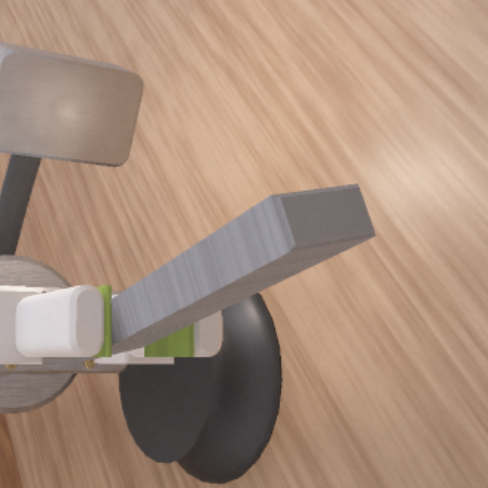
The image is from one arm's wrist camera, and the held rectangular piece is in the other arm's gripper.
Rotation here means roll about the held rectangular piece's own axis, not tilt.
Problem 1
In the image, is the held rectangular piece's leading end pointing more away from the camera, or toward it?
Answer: Toward
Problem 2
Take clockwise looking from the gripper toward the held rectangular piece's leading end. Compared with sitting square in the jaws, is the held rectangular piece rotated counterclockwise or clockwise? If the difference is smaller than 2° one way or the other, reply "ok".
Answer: Clockwise
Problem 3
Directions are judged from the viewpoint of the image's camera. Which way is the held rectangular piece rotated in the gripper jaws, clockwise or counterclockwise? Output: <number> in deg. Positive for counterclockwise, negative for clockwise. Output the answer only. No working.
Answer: +12
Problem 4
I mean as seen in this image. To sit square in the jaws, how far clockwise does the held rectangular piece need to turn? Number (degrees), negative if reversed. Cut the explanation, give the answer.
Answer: +12
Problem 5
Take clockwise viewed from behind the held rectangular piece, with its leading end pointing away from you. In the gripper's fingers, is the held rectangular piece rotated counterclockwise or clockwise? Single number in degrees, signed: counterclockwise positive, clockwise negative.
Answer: -12
